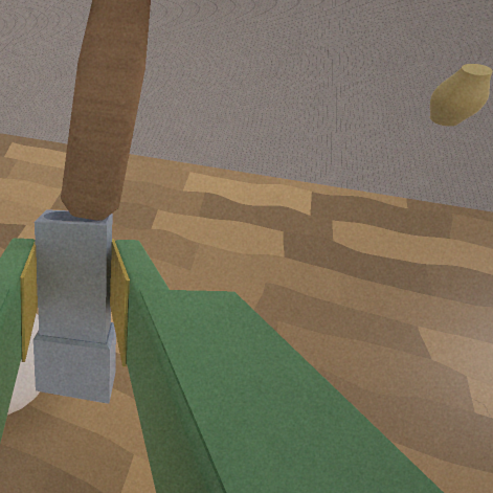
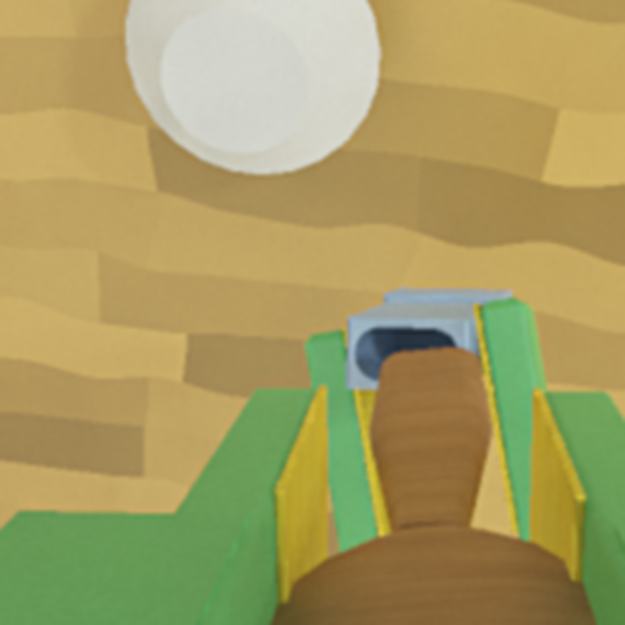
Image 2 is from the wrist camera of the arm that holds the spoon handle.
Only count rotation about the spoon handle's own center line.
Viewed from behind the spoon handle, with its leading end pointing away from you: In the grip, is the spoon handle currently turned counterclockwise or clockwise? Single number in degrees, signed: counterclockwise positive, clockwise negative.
6.0

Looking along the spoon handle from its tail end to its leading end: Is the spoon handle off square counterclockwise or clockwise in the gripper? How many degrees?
6.0° counterclockwise
